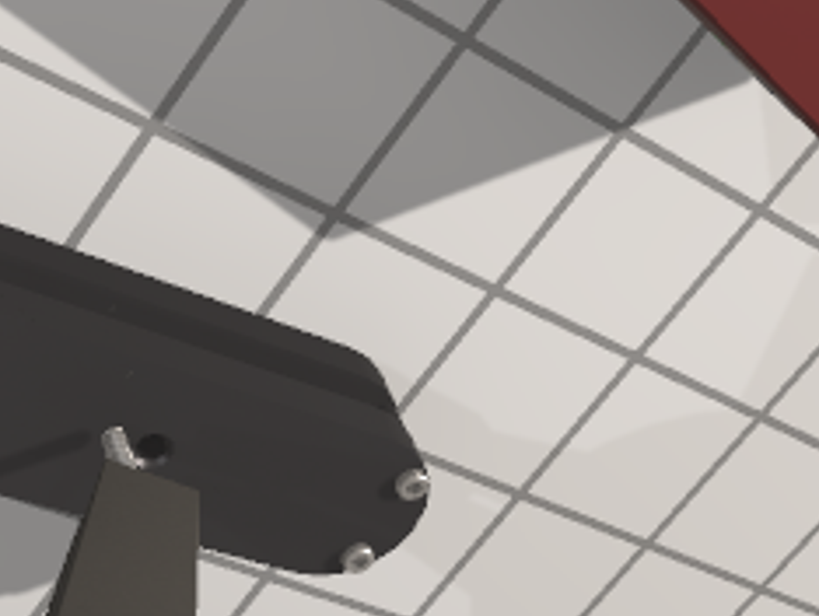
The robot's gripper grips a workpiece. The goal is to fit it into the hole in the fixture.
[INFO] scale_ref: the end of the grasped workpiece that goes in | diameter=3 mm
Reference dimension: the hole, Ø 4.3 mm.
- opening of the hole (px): (152, 450)
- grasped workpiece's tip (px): (112, 437)
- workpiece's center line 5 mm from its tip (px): (121, 460)
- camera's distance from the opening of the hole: 20.3 cm
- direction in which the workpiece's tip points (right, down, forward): [-0.32, -0.38, 0.87]
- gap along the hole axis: 1.8 mm
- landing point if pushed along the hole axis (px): (110, 427)

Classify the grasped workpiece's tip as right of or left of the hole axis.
left

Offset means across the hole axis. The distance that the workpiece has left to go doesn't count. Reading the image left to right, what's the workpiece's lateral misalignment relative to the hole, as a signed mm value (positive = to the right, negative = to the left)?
-4.4 mm

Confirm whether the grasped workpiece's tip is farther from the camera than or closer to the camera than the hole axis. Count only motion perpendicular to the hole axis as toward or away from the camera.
closer

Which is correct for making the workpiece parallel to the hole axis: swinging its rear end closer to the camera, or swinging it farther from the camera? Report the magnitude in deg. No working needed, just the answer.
farther, 6°

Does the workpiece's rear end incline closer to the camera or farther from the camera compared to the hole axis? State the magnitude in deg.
closer, 6°
